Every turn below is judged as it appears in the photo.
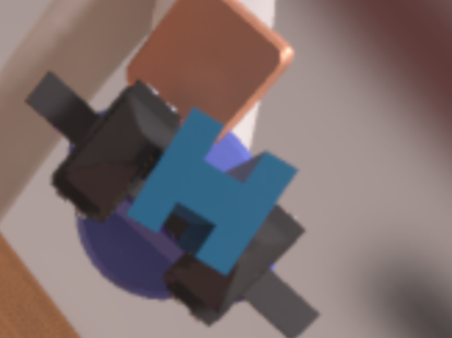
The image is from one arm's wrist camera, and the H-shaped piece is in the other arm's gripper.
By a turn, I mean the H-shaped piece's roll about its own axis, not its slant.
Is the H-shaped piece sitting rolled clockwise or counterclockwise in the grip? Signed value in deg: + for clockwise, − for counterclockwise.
-10.4
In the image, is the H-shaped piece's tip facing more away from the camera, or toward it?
toward
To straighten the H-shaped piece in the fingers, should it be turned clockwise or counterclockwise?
clockwise
